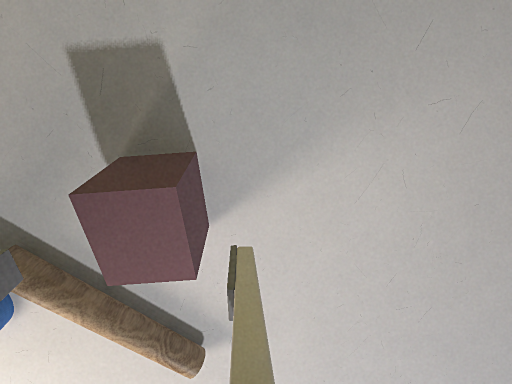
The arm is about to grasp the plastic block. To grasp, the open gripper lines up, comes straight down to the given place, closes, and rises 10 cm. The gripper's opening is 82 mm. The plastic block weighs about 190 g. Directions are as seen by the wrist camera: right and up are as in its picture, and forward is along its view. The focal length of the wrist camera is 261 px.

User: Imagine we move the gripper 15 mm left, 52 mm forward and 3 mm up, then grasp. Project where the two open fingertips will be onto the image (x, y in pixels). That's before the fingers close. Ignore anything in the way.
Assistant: (73, 233) and (214, 231)

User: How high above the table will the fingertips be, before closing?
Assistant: 54 mm

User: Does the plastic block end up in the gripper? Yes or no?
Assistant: Yes

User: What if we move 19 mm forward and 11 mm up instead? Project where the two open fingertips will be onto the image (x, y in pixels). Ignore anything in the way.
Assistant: (55, 228) and (235, 225)

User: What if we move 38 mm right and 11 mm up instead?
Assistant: (116, 235) and (329, 232)

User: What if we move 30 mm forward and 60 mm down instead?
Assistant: (72, 368) and (237, 363)

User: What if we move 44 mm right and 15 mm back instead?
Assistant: (109, 276) and (357, 271)
